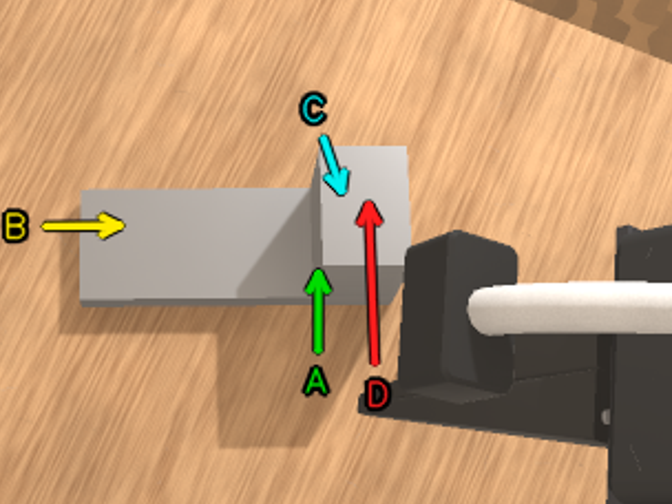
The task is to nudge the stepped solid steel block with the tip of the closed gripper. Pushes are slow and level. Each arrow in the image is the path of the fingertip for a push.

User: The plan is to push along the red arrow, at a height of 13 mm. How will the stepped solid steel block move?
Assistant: It slides, and turns counterclockwise by about 35° (seen from above).
